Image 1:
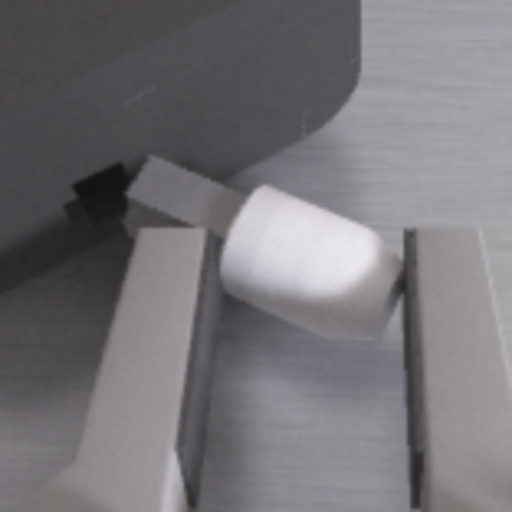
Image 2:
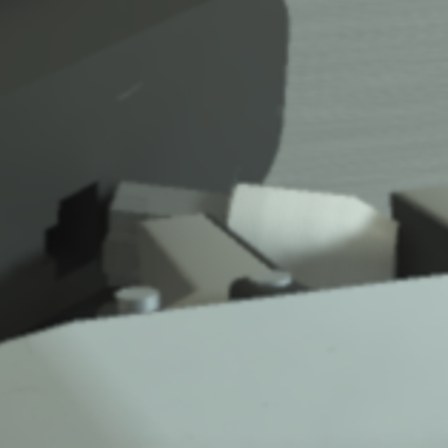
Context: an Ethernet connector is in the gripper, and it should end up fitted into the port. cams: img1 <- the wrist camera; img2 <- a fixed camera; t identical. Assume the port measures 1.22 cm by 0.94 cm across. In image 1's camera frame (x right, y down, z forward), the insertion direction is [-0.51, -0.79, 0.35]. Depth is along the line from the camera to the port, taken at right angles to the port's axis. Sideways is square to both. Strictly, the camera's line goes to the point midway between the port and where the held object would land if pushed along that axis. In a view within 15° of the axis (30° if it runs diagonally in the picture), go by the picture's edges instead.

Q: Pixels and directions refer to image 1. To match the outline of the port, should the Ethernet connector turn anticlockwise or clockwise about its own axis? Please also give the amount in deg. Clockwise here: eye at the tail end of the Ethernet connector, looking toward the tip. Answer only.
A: 0 degrees
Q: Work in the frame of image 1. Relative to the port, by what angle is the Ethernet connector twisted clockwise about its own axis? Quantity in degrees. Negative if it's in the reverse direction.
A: 0
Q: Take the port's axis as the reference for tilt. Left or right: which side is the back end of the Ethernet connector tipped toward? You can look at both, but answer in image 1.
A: Right
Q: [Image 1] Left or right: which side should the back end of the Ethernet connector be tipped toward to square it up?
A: Left
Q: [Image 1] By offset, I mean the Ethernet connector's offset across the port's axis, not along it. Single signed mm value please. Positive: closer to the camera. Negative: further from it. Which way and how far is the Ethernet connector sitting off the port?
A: -1.7
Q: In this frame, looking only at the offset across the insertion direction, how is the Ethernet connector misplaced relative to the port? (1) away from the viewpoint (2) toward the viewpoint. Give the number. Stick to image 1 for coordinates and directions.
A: 1
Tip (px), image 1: (146, 195)
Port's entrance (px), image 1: (106, 194)
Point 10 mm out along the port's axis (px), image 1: (139, 253)
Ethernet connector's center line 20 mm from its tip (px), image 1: (277, 253)
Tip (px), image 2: (112, 233)
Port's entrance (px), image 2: (77, 230)
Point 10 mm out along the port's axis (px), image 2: (132, 263)
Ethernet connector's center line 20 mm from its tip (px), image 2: (266, 251)
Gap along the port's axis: 1.9 mm
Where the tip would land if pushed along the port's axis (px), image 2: (102, 227)
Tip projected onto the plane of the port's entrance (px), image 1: (139, 184)
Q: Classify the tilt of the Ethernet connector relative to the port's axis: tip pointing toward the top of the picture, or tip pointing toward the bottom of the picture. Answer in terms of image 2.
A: Down
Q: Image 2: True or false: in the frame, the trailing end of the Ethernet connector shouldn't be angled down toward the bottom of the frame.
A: False
